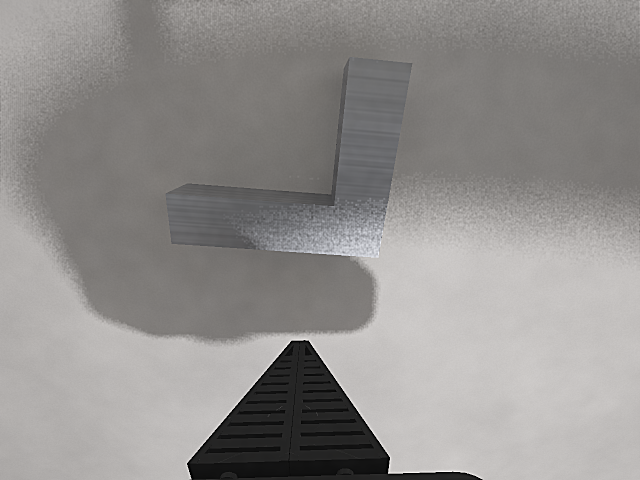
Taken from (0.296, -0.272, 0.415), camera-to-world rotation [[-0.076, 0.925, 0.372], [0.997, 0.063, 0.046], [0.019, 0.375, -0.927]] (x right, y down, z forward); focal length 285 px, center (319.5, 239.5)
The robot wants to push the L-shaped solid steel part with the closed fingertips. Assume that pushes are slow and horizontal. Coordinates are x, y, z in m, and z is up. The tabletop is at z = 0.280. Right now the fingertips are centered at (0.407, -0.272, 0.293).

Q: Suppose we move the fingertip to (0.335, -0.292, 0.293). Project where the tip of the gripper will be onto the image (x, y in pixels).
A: (263, 215)

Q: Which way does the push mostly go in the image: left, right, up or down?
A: up

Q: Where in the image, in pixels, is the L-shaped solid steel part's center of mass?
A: (309, 191)

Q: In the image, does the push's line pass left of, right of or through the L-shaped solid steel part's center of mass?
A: Left of it

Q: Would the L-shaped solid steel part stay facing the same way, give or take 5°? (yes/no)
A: no

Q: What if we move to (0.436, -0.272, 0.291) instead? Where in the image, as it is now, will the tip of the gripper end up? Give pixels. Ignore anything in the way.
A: (297, 381)

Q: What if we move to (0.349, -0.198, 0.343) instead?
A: (538, 324)
